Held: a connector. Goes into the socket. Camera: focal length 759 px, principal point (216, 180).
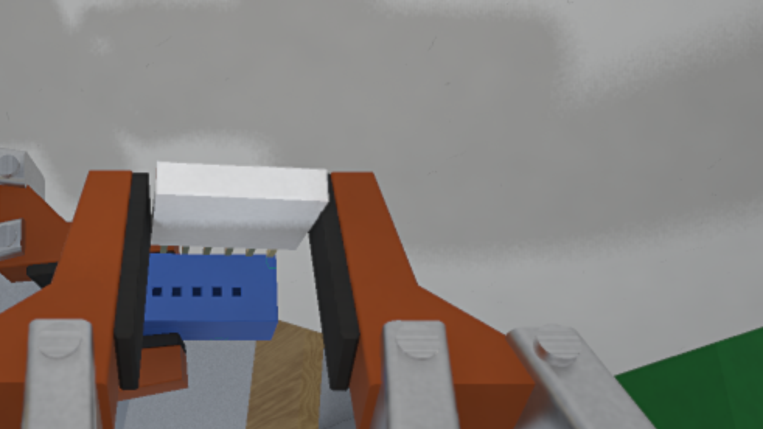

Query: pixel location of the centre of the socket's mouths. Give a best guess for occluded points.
(186, 291)
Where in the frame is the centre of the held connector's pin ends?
(216, 252)
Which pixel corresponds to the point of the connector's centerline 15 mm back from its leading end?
(228, 220)
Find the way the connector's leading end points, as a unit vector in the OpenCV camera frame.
[-0.11, 0.39, 0.91]
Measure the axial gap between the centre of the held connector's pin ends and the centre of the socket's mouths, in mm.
11.4 mm
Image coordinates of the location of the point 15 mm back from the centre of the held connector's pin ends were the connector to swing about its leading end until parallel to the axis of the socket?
(218, 219)
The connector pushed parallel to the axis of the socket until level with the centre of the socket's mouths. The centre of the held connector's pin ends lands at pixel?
(215, 272)
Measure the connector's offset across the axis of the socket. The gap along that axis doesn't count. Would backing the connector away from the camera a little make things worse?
Yes
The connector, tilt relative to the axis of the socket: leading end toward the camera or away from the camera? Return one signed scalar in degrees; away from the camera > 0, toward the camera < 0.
1
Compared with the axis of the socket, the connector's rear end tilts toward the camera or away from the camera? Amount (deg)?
toward, 1 degree
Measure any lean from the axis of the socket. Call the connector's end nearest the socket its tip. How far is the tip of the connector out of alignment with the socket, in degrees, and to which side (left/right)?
6 degrees, left
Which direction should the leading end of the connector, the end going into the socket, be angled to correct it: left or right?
right
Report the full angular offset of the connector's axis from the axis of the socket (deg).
6 degrees
